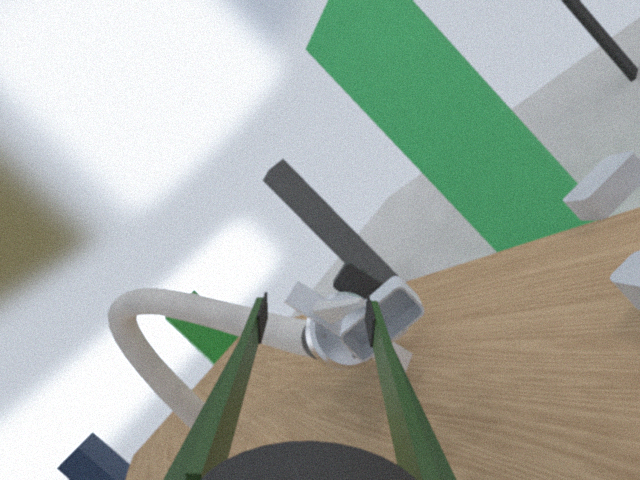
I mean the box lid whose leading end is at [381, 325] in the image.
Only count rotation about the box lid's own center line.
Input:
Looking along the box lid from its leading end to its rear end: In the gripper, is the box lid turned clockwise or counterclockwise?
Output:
Clockwise
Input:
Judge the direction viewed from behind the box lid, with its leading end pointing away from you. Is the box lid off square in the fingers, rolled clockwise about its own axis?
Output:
No
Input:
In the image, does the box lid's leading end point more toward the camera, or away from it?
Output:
Toward
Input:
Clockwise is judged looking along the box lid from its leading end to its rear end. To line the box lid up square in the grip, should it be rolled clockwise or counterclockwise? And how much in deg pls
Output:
13° counterclockwise
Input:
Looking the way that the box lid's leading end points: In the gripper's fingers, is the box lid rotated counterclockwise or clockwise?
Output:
Counterclockwise
